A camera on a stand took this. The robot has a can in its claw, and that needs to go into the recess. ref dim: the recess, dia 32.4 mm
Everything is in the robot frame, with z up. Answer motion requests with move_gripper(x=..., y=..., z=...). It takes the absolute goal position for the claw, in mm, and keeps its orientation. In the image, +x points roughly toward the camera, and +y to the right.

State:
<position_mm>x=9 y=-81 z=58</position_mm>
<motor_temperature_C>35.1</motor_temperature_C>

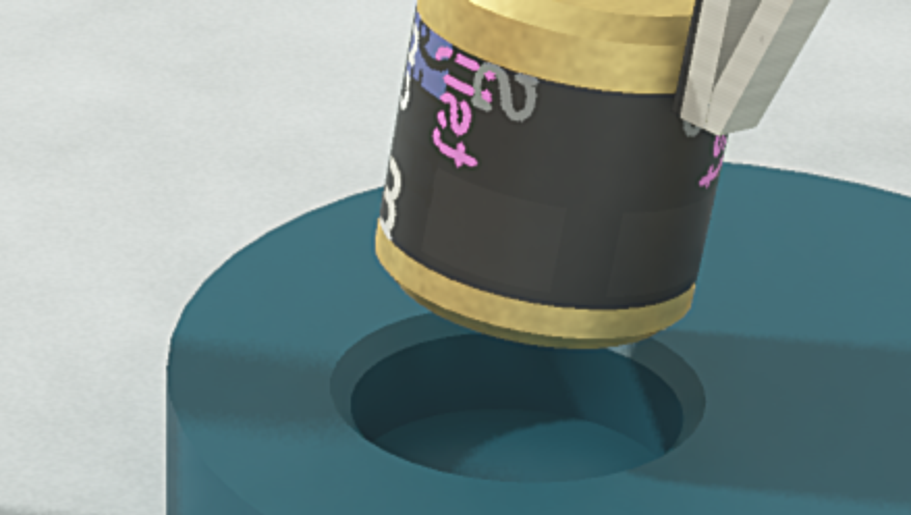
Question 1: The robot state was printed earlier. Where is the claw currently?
x=9 y=-81 z=58
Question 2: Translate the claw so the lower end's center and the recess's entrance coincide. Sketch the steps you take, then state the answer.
Now at x=9 y=-81 z=58
Move by x=1 y=-1 z=-11
x: 9 + 1 = 10
y: -81 - 1 = -82
z: 58 - 11 = 47
Final answer: move_gripper(x=10, y=-82, z=47)
